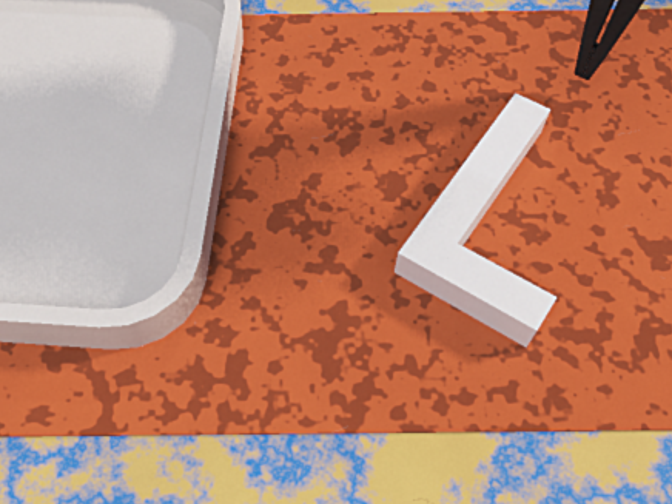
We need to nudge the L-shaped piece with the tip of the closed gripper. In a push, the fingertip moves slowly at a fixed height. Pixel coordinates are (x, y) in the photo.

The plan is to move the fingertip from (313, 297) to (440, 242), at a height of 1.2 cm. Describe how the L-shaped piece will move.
It slides along with almost no turn.
